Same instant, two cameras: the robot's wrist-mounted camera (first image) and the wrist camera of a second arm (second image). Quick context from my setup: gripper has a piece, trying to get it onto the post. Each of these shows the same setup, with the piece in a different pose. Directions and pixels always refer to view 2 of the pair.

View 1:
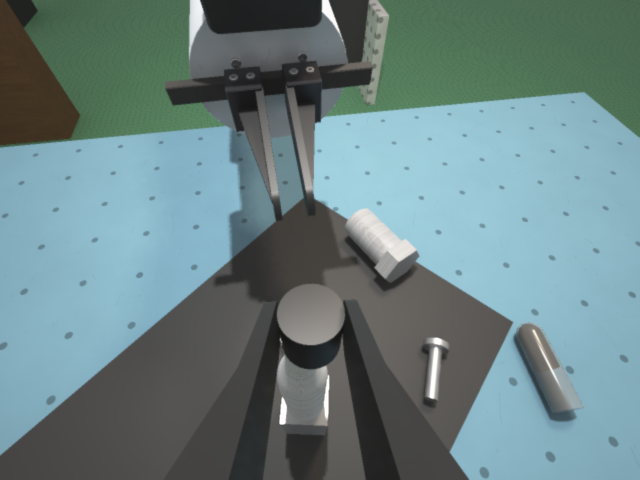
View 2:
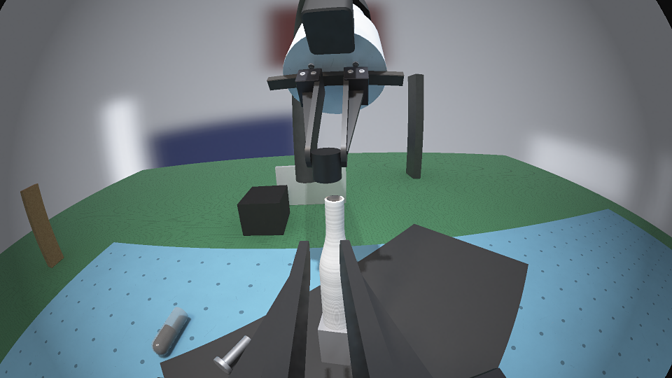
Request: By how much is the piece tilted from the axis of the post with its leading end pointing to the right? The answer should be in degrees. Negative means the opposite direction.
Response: 0.9

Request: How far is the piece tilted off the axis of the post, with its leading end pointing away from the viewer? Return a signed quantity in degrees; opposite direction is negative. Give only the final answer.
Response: 5.1

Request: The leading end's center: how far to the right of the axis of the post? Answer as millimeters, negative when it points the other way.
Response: -3.6
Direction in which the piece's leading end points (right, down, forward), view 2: [0.05, 0.90, 0.43]

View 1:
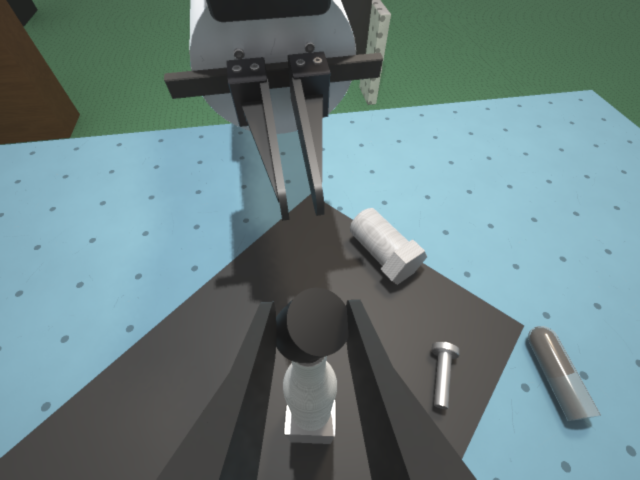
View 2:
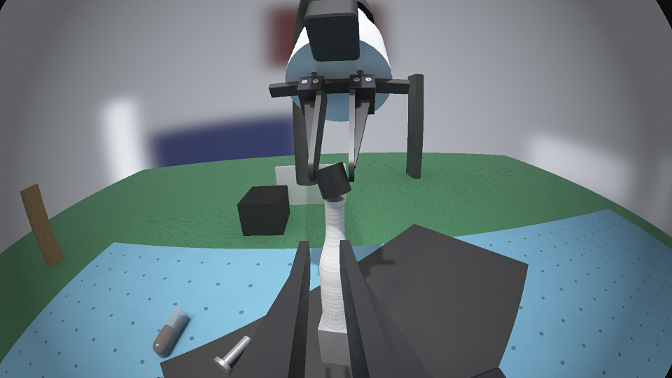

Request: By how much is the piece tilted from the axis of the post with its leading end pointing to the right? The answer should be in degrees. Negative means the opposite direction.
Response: 17.5

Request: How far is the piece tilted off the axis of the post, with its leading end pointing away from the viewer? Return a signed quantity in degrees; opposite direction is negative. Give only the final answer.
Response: -12.1

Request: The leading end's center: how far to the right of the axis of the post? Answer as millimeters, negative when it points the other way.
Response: 1.8
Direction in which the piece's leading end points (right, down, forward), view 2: [0.33, 0.94, 0.14]

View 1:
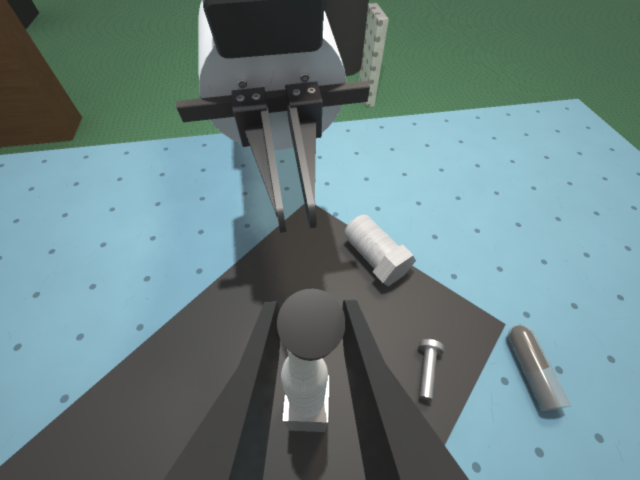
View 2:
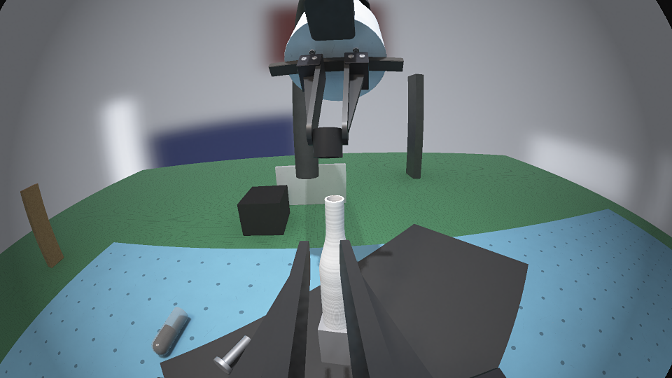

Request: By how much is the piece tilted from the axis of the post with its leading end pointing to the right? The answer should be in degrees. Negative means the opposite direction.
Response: -0.9

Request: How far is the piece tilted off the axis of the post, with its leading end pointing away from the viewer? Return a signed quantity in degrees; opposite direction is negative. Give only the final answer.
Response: -13.7

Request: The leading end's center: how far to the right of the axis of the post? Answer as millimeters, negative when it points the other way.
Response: -2.9
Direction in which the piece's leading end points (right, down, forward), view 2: [0.01, 0.99, 0.12]

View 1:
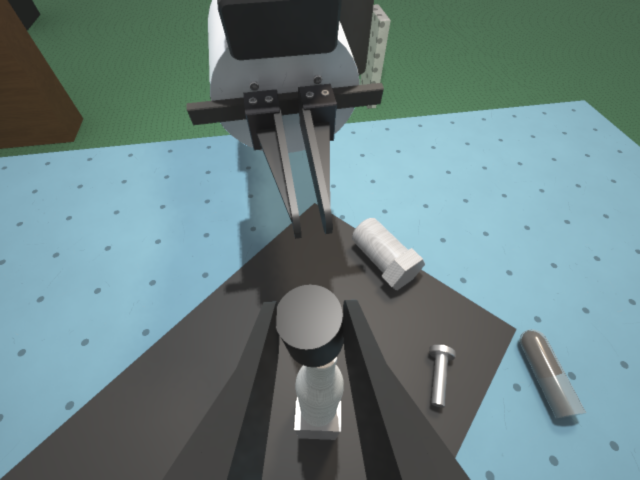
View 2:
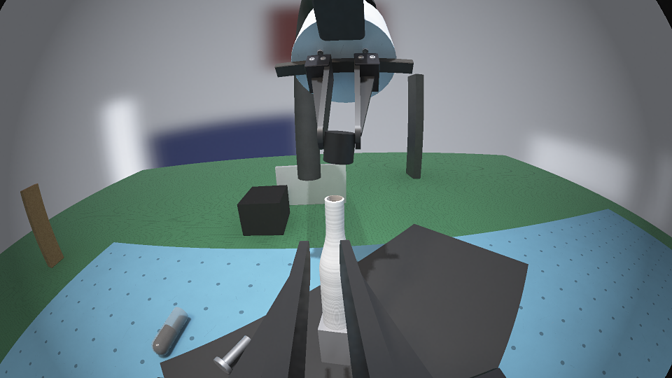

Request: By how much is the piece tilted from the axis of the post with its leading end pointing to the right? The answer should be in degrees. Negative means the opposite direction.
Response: -5.7

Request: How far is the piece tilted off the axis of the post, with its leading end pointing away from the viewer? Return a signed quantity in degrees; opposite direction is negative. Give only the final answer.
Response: 0.4

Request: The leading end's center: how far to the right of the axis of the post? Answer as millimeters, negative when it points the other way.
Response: 2.6
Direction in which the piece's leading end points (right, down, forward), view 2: [-0.07, 0.93, 0.36]

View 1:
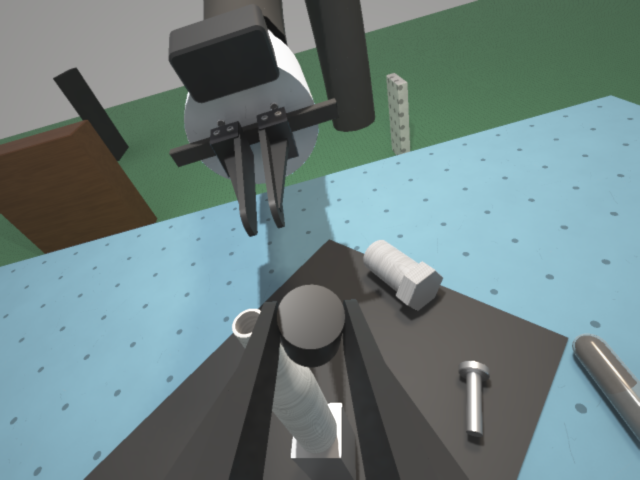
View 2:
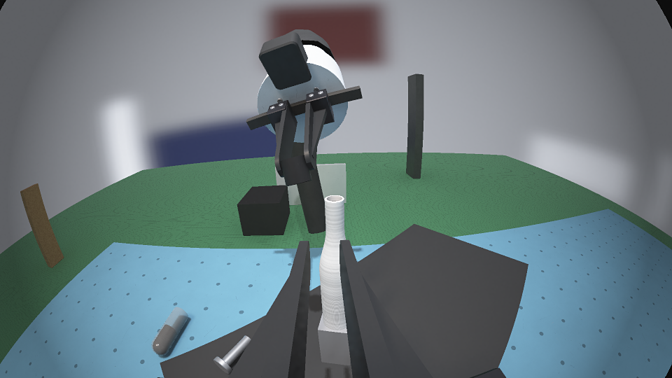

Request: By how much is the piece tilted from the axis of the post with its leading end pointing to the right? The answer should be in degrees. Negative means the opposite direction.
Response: 10.4

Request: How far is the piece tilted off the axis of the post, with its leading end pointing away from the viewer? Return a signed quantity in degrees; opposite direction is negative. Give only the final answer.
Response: -14.9

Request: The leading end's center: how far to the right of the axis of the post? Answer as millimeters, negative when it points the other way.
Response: -20.3
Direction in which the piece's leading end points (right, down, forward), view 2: [0.23, 0.97, 0.11]

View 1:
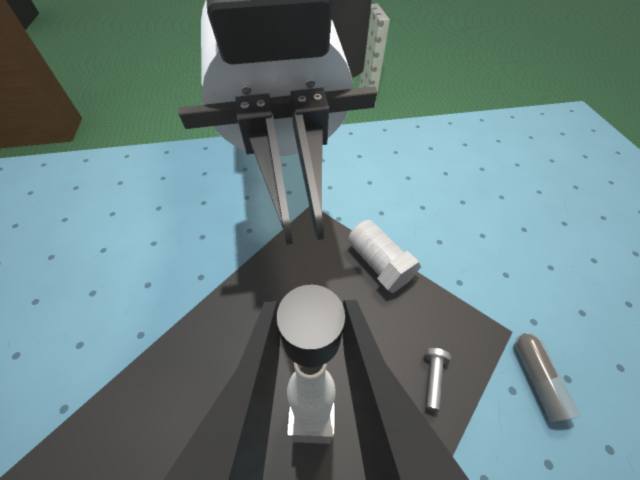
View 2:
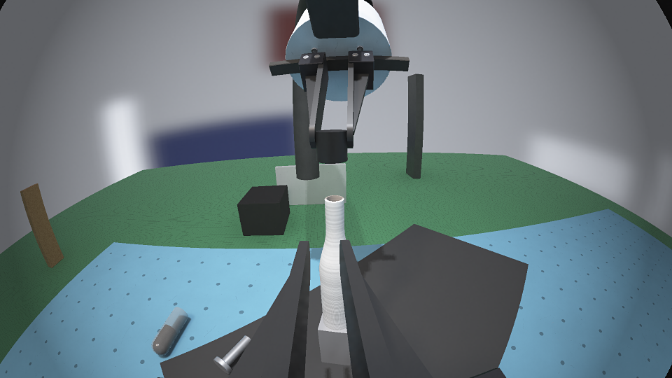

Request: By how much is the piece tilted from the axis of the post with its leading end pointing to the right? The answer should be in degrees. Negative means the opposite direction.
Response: 0.0

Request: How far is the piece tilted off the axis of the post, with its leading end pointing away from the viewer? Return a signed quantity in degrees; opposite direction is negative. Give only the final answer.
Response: -0.1

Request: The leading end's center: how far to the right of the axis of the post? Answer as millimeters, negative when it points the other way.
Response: -0.5
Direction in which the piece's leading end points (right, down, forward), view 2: [0.03, 0.94, 0.35]
